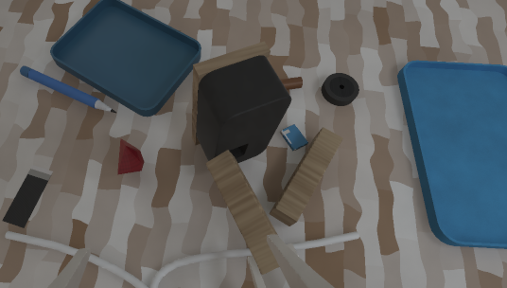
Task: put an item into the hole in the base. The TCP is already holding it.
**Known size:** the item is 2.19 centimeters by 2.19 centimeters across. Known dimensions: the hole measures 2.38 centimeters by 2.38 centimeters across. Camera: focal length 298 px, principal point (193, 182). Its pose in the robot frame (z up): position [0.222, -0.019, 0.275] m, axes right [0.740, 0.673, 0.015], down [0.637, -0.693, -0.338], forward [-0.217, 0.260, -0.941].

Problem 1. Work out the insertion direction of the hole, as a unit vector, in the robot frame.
[-0.91, 0.42, 0.00]
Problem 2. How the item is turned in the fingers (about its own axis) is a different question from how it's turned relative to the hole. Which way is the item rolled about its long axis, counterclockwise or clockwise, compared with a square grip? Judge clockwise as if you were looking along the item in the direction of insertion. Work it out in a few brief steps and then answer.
Across its tip, its midline runs from (209, 166) to (231, 153)
Square in the fingers, that would run from (208, 164) to (231, 155)
So it's rolled about 24° counterclockwise
=> counterclockwise
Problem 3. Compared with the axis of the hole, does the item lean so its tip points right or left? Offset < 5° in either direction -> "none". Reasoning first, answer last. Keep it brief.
Tip at (220, 160)
50 mm back along its center line: (247, 211)
If it were straight, that would be at (246, 213)
The difference has a component of 2.1 px right
At about 1.26 px/mm, that's 2.1 / 1.26 = 1.7 mm
Its tail end leans asin(1.7 / 50) = 2° that way, so its tip points left
=> none
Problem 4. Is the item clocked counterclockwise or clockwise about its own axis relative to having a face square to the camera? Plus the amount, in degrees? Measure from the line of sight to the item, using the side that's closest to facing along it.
7° counterclockwise
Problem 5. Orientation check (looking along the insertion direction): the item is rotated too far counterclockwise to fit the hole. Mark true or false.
True
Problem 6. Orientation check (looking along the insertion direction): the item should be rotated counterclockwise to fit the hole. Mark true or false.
False
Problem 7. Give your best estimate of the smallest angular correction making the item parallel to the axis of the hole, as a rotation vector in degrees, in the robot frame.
[1, 3, -1]
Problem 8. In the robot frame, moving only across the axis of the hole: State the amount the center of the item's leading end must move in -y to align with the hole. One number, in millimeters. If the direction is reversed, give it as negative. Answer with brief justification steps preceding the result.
Move right ≈ 12.7 mm, along [0.40, 0.87, 0.29]
Move away from the camera ≈ 4.8 mm, along [0.12, 0.27, -0.96]
y: 12.7 × 0.87 + 4.8 × 0.27 = 12.3 mm
=> -12.3
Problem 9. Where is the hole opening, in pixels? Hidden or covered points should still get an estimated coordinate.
(234, 154)
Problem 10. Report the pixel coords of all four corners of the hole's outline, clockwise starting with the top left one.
(222, 152), (249, 143), (244, 155), (220, 164)
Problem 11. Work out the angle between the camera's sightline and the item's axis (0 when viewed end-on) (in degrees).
68
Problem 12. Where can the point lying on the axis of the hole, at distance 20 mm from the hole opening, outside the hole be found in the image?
(244, 174)
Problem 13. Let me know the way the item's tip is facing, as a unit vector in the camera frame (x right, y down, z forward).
[-0.41, -0.84, 0.35]
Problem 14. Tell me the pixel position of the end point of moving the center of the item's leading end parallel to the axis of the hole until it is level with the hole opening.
(219, 159)
